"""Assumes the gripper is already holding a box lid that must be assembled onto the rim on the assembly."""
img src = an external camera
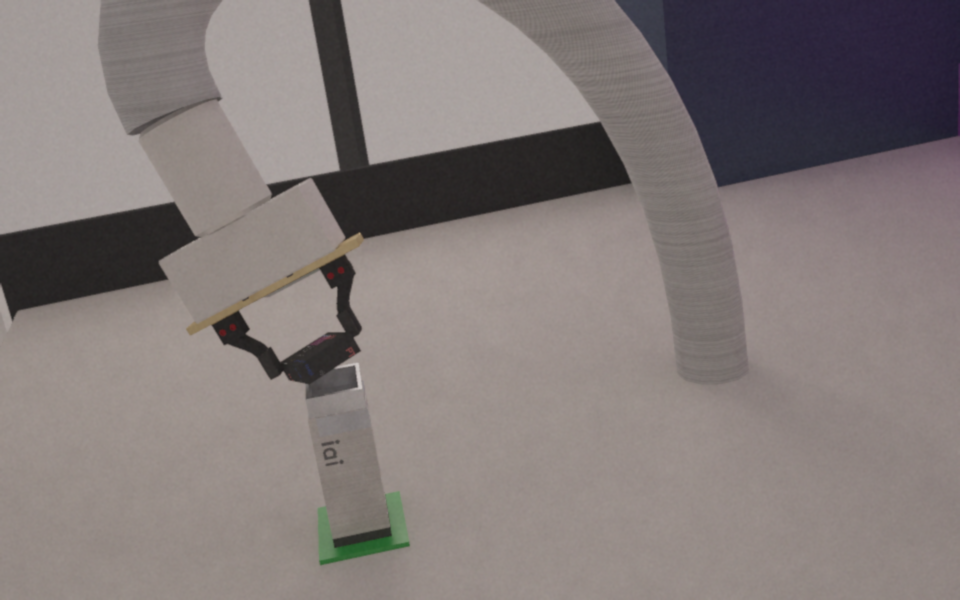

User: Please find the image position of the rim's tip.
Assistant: (332,380)

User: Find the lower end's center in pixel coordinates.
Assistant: (324,366)

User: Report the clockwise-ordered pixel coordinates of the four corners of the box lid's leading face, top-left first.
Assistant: (289,380), (338,349), (361,351), (309,384)

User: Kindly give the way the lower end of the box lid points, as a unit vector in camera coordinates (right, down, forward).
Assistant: [0.47, 0.86, 0.20]

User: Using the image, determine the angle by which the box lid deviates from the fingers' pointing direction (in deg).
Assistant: 0°

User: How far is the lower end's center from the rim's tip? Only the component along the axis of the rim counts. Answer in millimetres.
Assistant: 14.0 mm

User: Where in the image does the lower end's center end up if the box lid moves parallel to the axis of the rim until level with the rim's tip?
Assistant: (328,384)

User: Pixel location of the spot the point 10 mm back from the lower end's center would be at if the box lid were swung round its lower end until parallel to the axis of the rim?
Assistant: (321,352)

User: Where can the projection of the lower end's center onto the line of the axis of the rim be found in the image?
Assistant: (329,361)

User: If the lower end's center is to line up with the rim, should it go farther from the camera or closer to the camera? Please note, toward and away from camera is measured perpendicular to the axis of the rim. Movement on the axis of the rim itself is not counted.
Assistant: Farther

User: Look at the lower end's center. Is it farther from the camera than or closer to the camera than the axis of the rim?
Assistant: Closer

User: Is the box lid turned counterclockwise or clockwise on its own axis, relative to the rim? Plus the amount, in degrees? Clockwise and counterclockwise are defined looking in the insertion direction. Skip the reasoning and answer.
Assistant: Counterclockwise, 21°

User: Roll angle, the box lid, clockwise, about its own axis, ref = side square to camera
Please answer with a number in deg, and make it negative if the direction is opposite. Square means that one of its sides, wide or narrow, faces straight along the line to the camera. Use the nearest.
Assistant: -13

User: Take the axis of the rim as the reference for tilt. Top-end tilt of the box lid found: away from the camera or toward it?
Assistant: The top end is tilted 10° away from the camera.

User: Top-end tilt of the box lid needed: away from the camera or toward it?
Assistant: The top end needs tilting 10° toward the camera.

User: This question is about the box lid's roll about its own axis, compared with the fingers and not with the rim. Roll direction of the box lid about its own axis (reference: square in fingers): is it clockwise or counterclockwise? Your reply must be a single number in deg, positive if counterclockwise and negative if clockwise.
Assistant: 30

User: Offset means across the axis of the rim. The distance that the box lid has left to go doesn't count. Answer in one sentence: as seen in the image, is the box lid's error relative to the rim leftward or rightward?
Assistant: Its error is leftward.

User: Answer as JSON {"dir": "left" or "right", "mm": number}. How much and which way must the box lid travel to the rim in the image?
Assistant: {"dir": "right", "mm": 3.7}

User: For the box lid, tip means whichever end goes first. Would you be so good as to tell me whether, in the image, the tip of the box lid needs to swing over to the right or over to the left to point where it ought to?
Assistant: It needs to swing 19° over to the left.

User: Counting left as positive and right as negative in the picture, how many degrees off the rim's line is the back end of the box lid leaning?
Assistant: 19°

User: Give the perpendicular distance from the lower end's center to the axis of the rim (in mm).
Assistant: 7.5 mm
